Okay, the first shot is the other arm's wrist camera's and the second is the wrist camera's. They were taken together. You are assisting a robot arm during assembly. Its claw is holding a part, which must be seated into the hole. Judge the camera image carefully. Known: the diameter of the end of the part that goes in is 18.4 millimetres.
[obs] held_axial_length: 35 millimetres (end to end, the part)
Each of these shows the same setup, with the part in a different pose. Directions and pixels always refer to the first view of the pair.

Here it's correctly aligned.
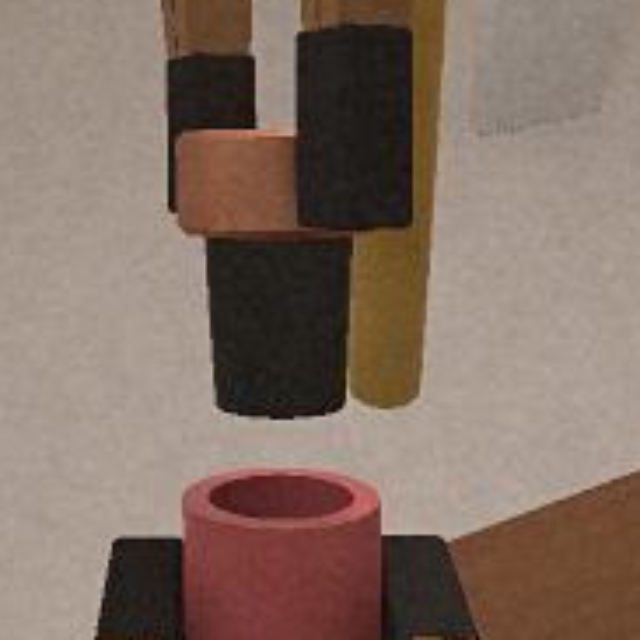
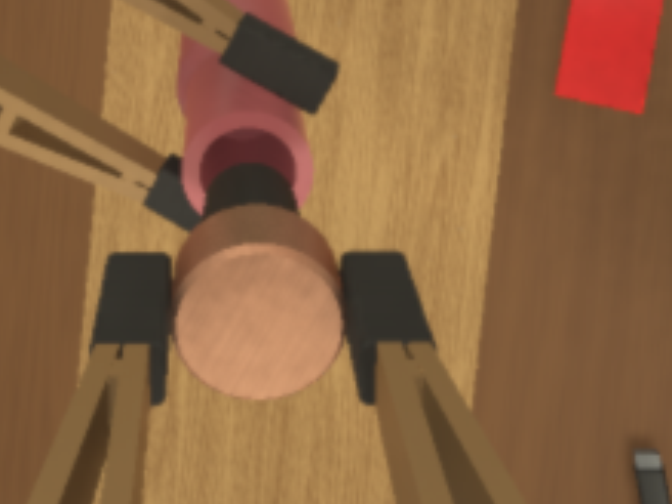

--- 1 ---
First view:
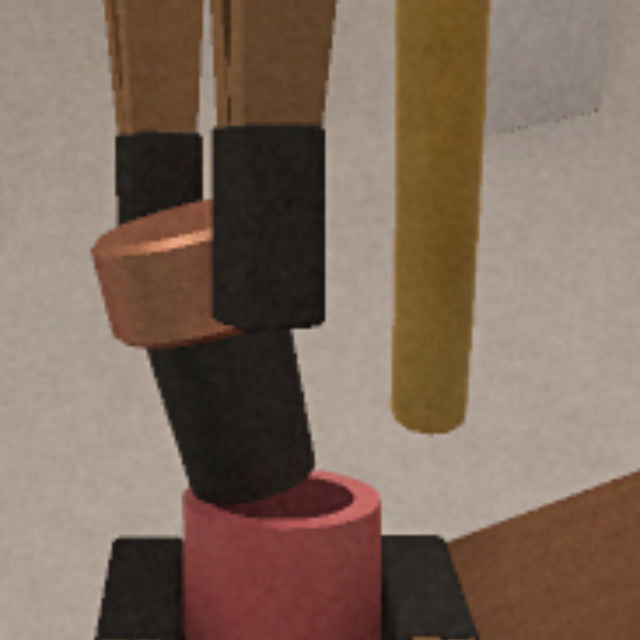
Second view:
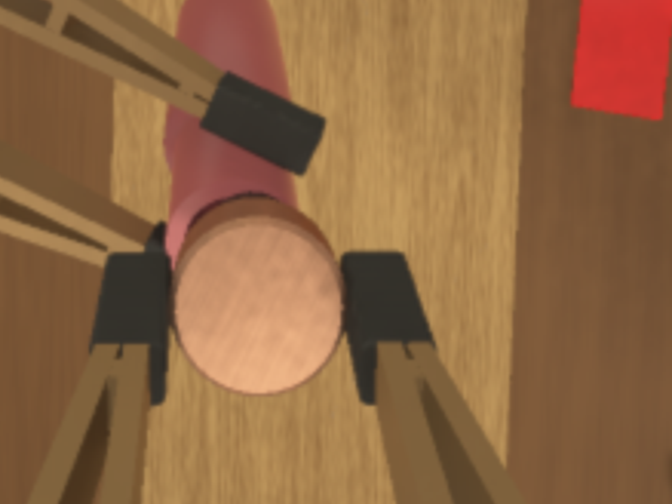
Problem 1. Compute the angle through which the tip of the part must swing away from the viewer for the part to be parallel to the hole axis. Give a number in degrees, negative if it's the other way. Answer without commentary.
-7
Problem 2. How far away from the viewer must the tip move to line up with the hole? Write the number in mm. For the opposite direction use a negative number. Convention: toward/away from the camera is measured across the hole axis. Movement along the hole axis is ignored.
-1.7
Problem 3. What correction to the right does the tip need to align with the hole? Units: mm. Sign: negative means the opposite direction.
3.5
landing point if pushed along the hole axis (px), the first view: (253, 491)

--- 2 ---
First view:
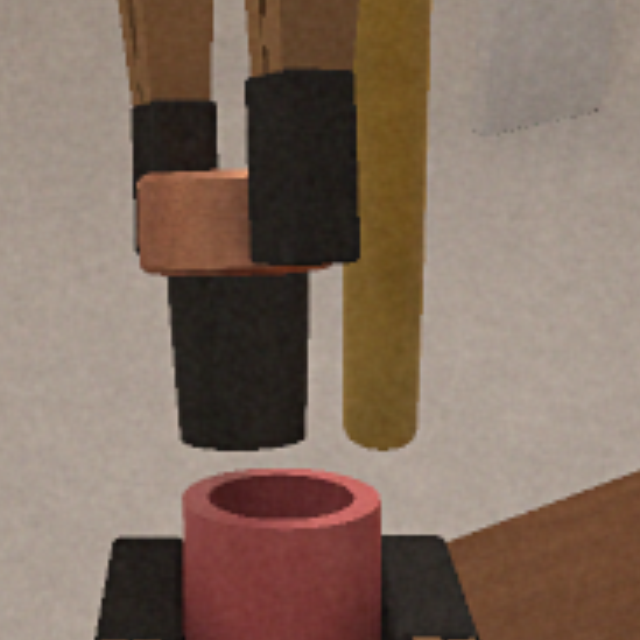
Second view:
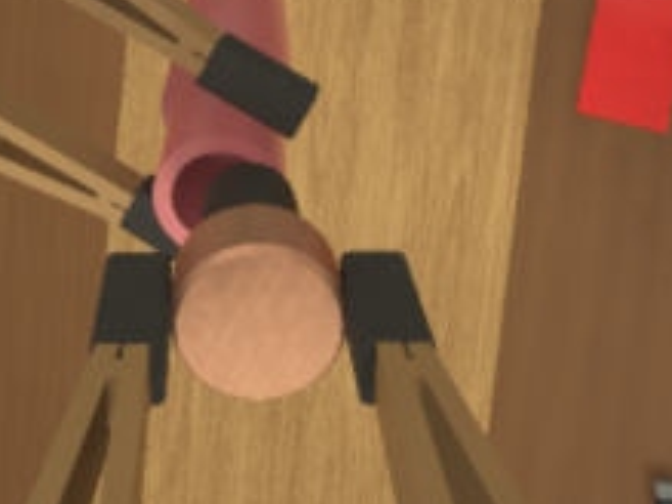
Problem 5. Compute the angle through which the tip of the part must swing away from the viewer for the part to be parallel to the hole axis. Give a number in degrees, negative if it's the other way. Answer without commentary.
2
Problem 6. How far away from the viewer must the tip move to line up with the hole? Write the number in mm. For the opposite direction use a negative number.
-3.7
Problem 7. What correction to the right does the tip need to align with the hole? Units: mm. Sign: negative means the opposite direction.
4.8
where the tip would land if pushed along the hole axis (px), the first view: (243, 486)

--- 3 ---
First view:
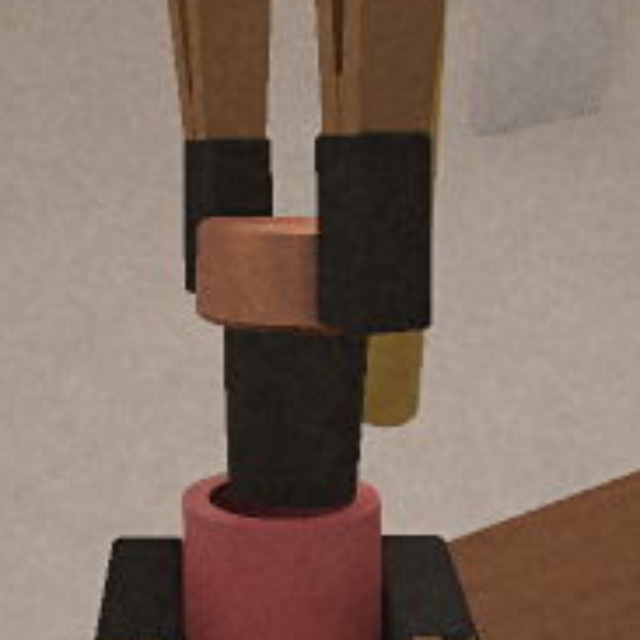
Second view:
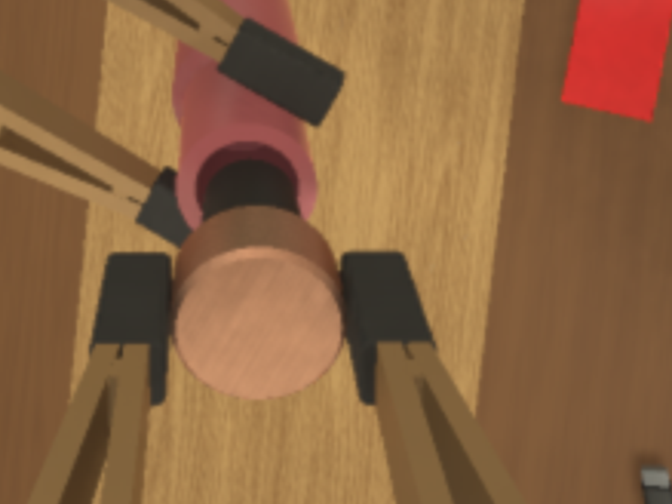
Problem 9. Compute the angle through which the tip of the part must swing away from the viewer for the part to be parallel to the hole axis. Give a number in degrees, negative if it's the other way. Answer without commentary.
1
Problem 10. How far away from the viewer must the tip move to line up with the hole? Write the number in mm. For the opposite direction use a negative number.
-1.5
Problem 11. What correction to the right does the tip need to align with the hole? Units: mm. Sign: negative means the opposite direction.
-1.5
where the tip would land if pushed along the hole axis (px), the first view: (292, 492)

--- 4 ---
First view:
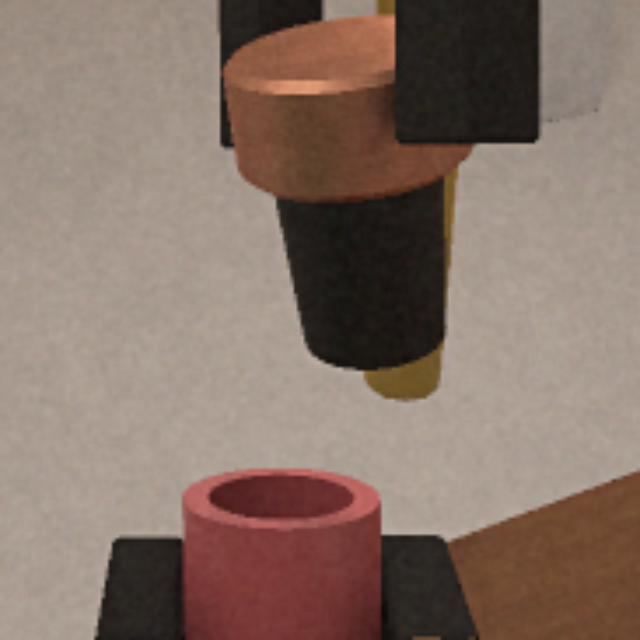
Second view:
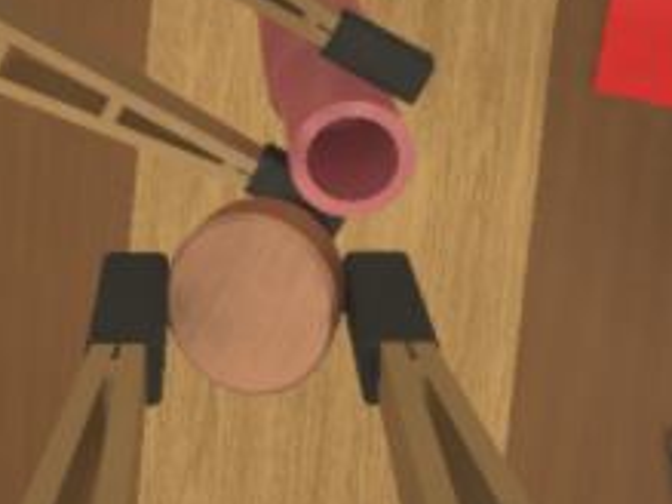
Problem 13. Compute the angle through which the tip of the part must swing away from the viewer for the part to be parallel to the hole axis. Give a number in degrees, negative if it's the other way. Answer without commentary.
-21
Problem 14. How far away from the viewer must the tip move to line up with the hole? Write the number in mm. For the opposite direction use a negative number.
9.9
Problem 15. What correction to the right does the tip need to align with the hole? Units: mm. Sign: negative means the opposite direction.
-11.6
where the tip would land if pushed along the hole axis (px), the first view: (375, 523)
